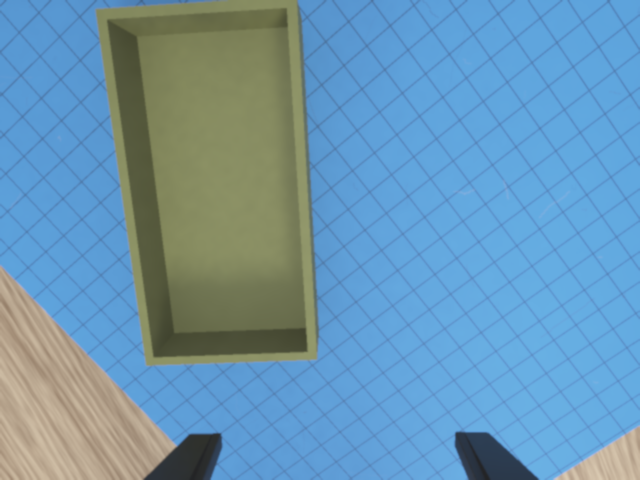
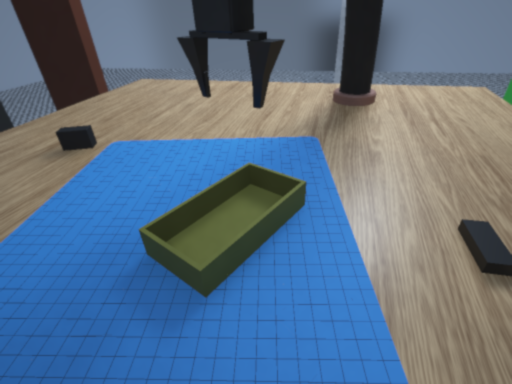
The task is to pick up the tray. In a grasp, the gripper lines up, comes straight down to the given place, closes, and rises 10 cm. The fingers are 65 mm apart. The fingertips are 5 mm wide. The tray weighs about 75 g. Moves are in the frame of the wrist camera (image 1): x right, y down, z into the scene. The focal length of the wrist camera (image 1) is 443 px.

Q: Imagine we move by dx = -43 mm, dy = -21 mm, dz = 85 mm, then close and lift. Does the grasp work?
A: No.

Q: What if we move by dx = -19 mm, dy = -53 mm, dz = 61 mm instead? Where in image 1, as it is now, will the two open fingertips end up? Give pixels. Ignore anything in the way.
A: (209, 246) and (364, 244)

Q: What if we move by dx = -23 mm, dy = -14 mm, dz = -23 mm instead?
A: (101, 423) and (384, 421)
